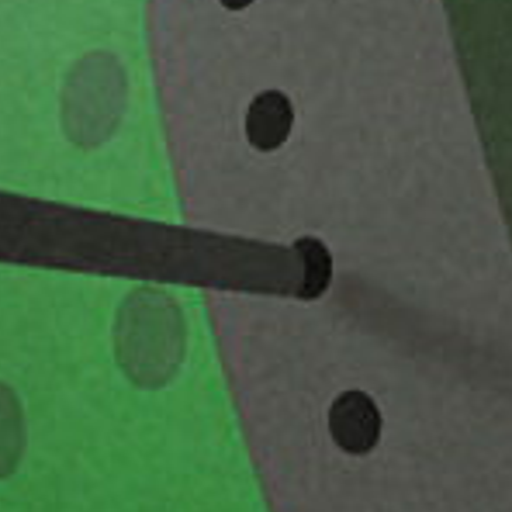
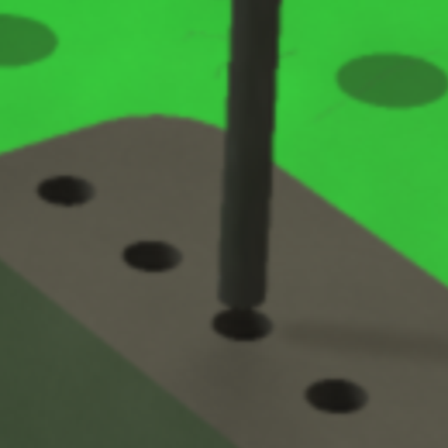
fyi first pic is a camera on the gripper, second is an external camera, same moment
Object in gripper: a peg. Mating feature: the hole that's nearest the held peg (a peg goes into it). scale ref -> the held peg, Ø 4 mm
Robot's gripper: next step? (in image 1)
It's lined up and straight, so guide it straight in.
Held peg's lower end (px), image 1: [286, 271]
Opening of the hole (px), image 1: [306, 268]
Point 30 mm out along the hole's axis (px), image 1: [73, 231]
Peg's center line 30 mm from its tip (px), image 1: [41, 233]
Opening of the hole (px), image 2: [242, 324]
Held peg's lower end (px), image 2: [241, 298]
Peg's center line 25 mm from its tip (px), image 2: [255, 29]
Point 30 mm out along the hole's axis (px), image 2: [258, 2]
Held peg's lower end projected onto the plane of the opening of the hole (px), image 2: [239, 327]
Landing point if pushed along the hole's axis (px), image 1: [303, 273]
